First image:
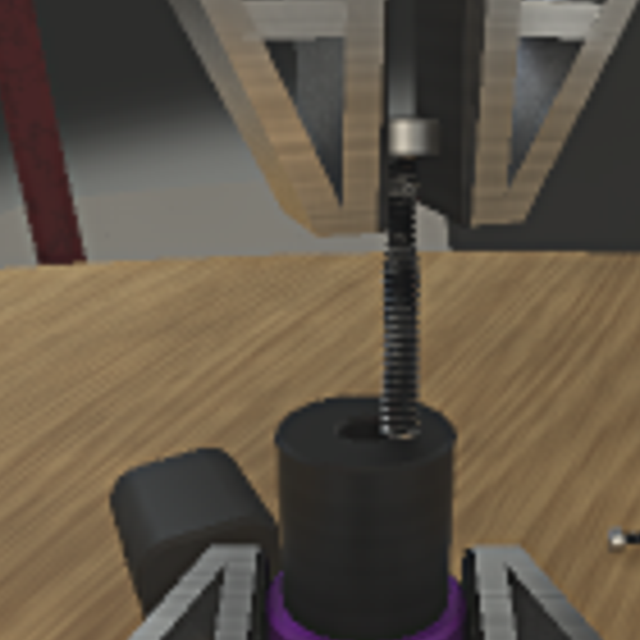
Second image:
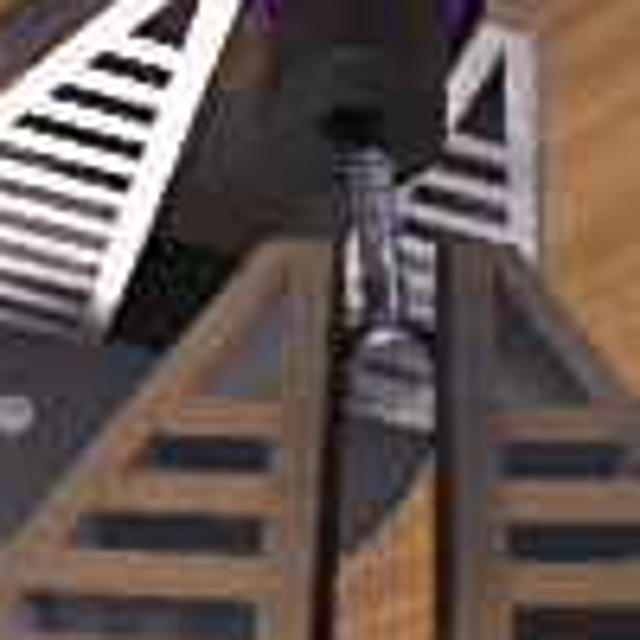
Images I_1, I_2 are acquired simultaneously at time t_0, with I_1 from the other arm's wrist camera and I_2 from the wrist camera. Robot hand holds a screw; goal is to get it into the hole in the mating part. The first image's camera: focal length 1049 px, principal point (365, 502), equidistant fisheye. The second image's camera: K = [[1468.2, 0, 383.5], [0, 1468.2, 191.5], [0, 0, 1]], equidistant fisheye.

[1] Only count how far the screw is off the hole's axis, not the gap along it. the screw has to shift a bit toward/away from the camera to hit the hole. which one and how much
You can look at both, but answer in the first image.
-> away, 2.5 mm

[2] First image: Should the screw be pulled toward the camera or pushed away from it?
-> pushed

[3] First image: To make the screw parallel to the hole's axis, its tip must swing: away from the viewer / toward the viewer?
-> away

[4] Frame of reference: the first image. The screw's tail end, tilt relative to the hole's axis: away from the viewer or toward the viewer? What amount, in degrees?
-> 12 deg away

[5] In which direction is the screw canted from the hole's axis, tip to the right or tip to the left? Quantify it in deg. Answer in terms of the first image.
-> 1 deg right

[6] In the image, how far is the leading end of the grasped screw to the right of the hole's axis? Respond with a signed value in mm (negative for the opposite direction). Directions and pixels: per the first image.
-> 2.7

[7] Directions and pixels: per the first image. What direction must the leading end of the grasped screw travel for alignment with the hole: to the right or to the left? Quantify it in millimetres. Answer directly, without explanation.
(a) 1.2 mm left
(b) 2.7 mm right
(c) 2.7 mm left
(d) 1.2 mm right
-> c
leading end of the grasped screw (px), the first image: (401, 433)
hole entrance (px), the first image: (365, 427)
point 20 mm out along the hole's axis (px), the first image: (365, 175)
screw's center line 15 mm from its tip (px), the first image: (401, 235)
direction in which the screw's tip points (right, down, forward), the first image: [0.01, 0.96, 0.29]
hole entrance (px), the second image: (351, 129)
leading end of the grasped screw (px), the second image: (374, 169)
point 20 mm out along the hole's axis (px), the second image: (341, 337)
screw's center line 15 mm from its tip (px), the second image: (383, 288)
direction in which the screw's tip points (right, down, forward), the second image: [-0.05, -0.54, 0.84]
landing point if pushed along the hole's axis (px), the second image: (374, 163)
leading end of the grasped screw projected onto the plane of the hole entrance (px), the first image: (400, 441)
